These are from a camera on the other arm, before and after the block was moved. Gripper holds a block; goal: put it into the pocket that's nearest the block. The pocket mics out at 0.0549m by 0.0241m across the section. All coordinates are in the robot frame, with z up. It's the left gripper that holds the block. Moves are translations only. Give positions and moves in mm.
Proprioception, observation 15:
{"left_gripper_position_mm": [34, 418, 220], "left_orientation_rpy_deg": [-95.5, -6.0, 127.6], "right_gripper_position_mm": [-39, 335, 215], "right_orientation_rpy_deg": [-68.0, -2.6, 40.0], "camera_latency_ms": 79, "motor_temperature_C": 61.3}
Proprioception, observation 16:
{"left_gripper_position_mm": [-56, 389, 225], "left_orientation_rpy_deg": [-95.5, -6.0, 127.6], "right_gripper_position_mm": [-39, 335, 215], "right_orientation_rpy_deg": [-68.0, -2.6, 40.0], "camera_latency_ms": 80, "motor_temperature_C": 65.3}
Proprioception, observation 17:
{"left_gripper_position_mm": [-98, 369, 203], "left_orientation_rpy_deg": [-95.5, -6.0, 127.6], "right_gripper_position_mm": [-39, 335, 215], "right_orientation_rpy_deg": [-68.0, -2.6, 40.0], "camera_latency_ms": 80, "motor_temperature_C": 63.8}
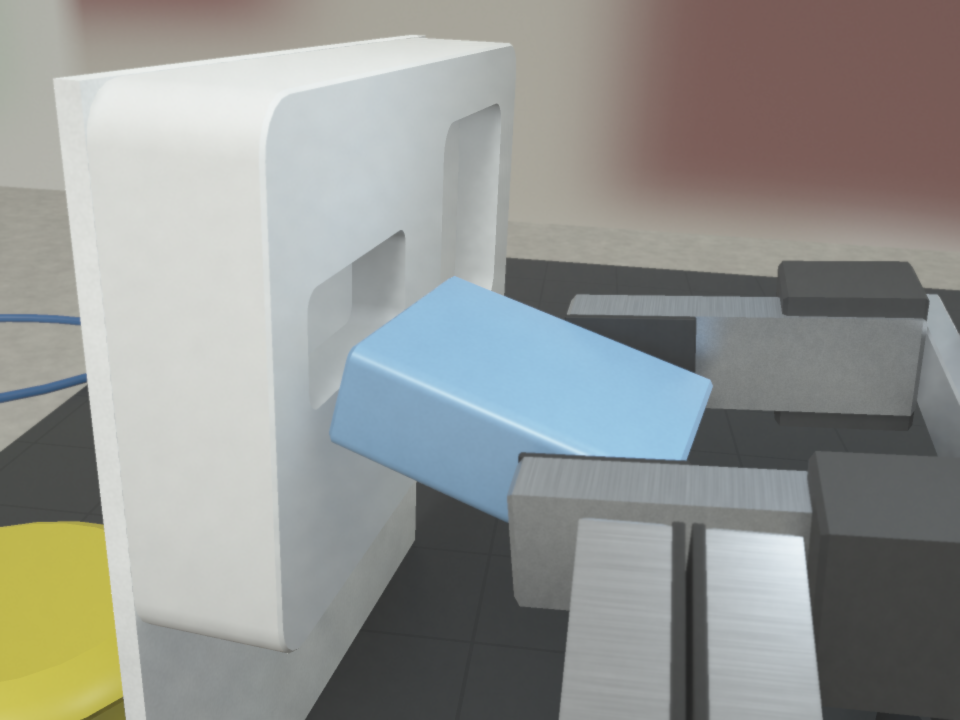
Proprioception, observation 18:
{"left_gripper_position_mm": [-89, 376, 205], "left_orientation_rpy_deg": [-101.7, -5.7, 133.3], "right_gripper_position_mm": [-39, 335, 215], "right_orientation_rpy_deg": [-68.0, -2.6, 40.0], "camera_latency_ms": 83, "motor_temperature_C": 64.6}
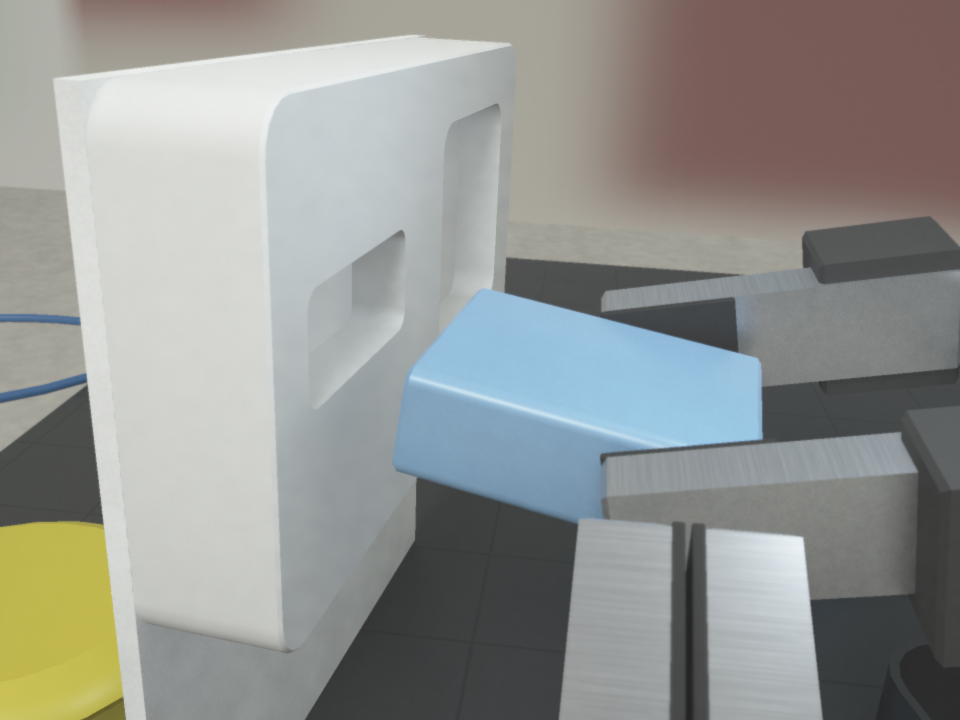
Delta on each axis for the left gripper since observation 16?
[-33, -13, -20]
